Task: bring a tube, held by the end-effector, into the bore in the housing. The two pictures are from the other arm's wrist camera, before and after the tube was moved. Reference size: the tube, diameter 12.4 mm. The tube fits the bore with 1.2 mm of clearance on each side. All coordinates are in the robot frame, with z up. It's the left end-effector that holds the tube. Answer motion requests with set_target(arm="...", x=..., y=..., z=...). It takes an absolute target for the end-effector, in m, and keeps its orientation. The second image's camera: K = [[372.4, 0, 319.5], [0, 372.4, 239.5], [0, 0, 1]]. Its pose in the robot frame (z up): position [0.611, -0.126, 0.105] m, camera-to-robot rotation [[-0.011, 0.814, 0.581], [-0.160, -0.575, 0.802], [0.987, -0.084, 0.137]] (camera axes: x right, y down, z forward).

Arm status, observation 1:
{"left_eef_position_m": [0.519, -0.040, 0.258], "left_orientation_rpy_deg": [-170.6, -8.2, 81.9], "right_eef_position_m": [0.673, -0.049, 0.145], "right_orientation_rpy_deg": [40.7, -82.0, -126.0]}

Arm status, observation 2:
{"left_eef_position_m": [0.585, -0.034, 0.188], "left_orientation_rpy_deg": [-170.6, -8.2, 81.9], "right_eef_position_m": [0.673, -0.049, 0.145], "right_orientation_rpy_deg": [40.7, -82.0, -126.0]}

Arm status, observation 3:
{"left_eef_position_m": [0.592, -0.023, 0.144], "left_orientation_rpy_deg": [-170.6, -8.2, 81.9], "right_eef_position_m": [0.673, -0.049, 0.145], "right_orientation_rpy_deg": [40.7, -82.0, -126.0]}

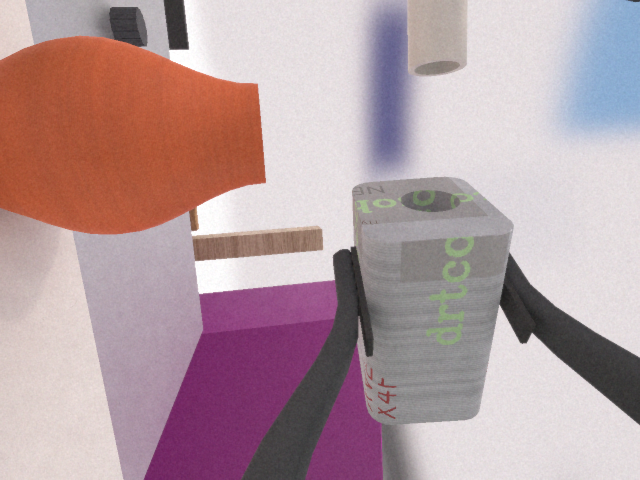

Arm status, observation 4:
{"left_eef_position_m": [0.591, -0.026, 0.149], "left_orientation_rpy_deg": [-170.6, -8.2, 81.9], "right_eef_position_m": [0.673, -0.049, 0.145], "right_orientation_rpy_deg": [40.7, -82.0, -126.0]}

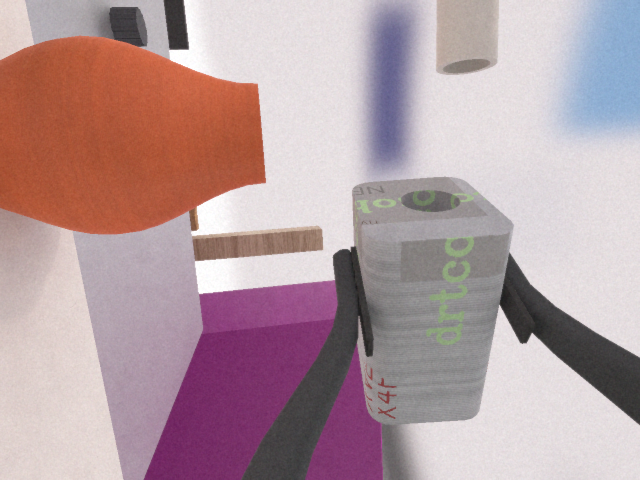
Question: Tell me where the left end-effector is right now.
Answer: [0.591, -0.026, 0.149]
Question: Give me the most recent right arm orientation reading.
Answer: [40.7, -82.0, -126.0]
